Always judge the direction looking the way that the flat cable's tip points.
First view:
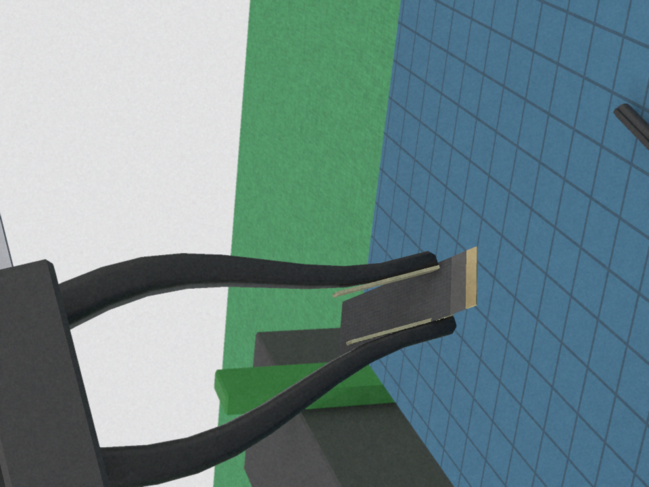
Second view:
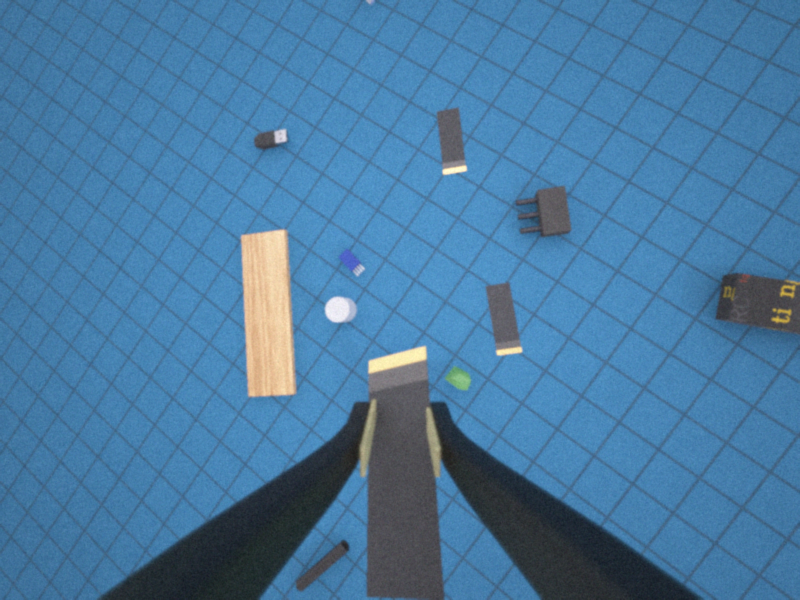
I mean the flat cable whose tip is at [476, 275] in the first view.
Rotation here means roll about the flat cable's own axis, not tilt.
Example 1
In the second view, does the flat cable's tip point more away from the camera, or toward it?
Away
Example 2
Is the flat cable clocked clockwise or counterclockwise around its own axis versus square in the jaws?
Counterclockwise
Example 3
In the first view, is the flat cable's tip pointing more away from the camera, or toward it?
Toward
